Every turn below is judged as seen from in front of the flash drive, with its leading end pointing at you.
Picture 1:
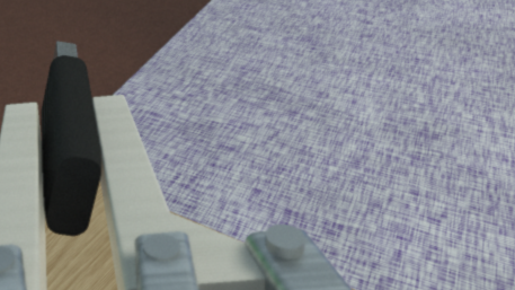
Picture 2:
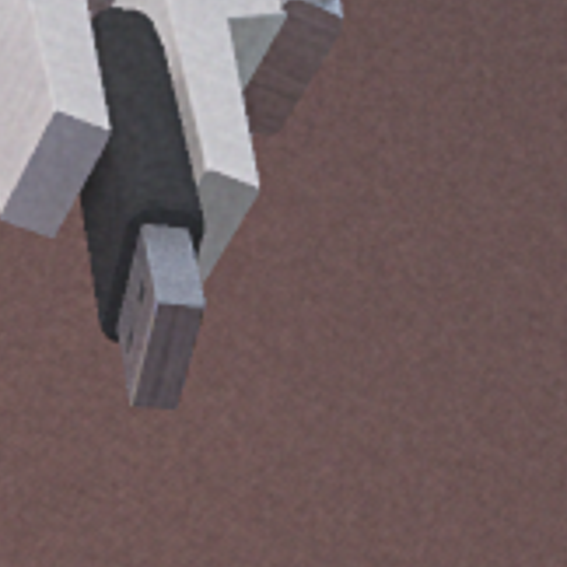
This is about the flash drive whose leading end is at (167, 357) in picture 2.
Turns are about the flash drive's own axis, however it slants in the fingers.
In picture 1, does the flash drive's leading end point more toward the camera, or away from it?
away

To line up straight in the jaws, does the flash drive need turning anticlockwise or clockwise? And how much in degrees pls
15° clockwise

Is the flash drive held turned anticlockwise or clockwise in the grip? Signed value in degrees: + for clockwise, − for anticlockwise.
-15
